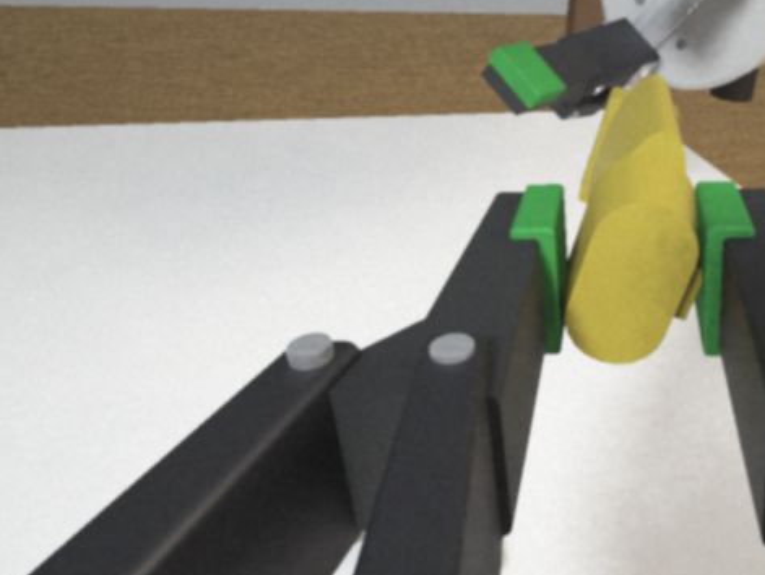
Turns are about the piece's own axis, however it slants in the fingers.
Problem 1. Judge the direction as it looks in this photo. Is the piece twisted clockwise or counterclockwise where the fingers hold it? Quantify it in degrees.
clockwise, 20 degrees
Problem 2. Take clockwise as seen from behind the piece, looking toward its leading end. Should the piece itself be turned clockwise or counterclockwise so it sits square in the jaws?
counterclockwise
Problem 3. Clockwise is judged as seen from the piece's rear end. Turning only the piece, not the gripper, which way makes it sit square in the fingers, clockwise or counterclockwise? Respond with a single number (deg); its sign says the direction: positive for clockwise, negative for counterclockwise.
-20
